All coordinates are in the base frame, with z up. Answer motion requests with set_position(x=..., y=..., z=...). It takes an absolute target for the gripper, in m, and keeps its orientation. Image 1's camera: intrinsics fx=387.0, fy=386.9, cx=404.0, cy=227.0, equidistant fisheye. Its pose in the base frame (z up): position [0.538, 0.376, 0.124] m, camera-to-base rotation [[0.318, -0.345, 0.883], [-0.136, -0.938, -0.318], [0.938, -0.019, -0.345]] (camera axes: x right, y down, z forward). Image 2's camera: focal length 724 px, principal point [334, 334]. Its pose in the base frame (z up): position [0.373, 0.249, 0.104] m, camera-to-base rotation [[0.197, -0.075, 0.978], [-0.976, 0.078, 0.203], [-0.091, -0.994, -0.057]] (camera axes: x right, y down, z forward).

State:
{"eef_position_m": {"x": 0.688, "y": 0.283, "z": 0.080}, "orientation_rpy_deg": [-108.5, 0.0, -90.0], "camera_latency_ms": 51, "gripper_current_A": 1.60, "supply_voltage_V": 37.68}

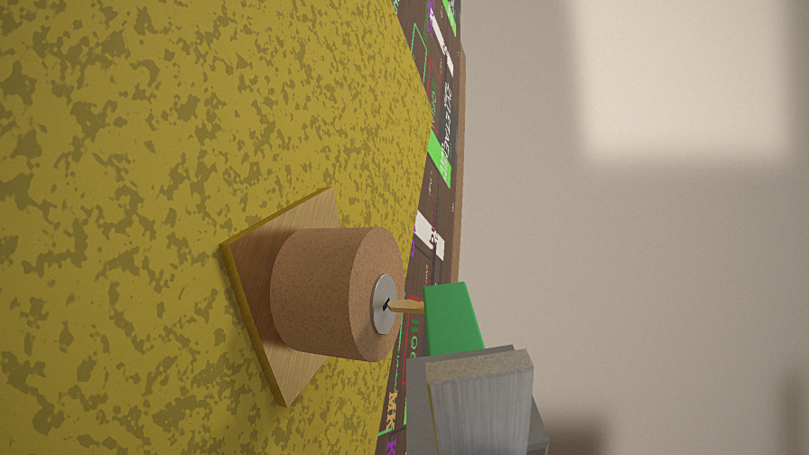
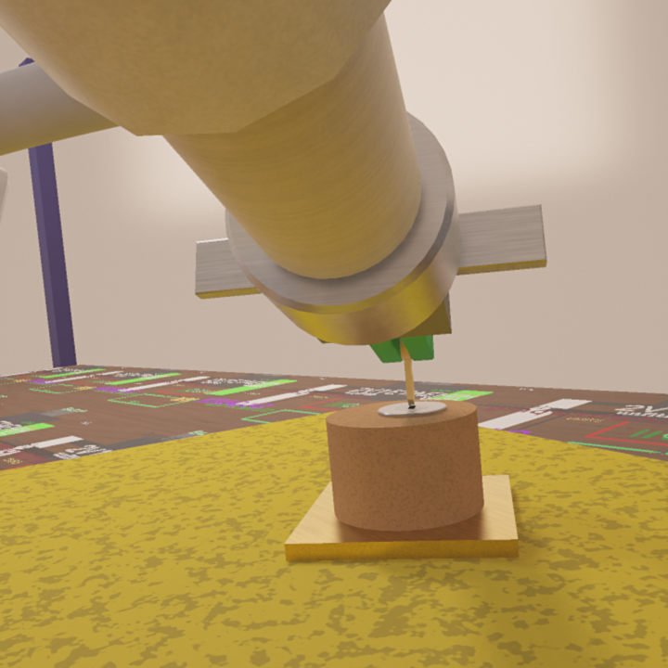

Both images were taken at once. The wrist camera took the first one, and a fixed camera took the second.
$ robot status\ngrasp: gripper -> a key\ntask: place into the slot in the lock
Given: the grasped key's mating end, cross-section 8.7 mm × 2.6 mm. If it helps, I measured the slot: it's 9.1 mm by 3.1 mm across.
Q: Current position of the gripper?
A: {"x": 0.688, "y": 0.283, "z": 0.080}
